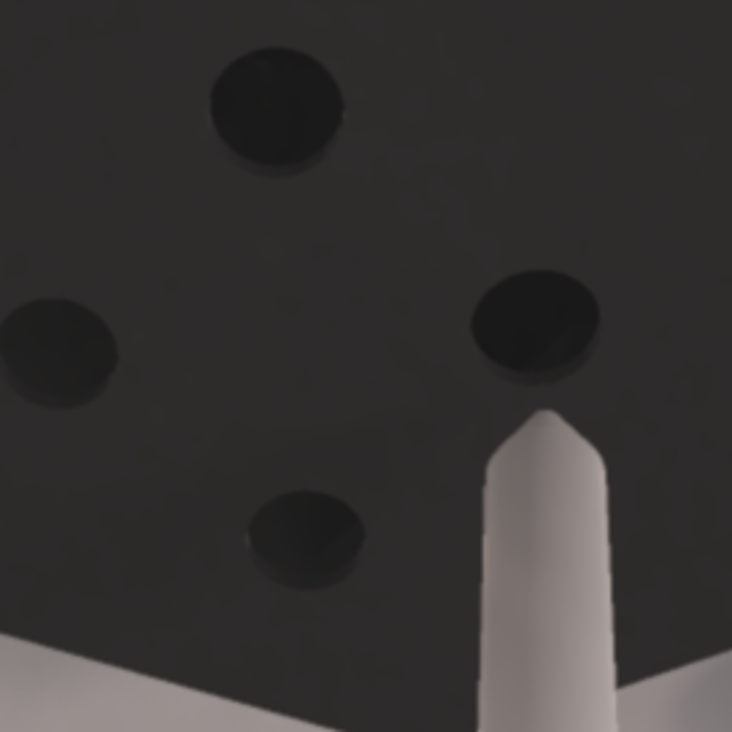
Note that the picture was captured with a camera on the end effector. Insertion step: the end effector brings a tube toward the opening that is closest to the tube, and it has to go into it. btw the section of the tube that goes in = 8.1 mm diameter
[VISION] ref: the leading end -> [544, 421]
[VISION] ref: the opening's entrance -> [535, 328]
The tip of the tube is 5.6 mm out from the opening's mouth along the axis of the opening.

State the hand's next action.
Tilt the tube's rear end 2.8° right, pivoting on its leading end. Move the tube 4.5 mm to the near side. Then slide it straight in.
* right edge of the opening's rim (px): [602, 319]
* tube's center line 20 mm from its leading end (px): [546, 589]
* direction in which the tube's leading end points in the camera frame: [0.15, -0.64, 0.75]
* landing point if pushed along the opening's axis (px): [540, 383]
